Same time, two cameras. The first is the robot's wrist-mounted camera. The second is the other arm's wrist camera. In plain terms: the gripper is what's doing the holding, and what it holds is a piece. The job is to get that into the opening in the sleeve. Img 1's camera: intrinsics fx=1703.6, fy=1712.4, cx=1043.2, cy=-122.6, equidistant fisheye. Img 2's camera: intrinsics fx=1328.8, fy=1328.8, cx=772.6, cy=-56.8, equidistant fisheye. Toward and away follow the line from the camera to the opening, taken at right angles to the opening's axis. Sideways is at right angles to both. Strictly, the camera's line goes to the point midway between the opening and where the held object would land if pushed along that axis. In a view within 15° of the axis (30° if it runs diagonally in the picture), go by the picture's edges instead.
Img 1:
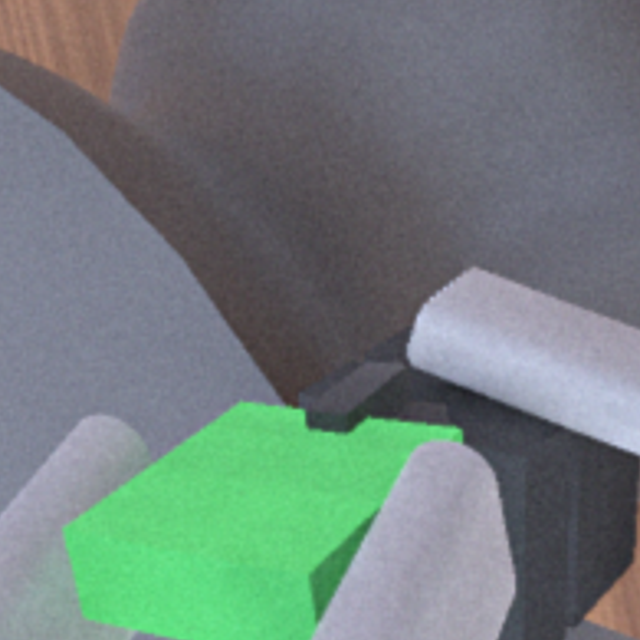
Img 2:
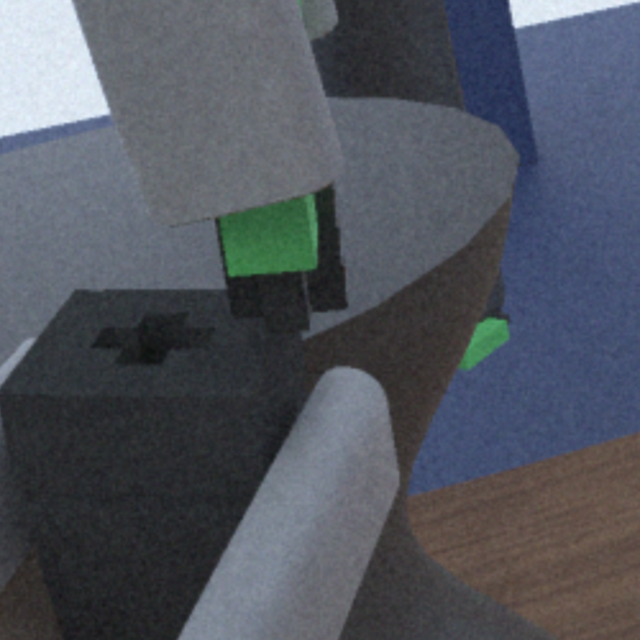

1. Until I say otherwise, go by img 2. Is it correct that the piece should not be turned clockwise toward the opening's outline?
No
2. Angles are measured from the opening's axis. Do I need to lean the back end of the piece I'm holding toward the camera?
No.
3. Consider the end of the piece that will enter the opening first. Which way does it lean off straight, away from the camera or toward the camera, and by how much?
Away from the camera, 5°
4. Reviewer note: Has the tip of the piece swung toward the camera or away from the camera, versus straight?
The tip has swung 5° away from the camera.
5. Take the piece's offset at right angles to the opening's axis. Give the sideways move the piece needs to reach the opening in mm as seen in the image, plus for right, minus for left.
-11 mm
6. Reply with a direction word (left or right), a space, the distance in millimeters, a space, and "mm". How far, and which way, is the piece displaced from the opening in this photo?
right 11 mm
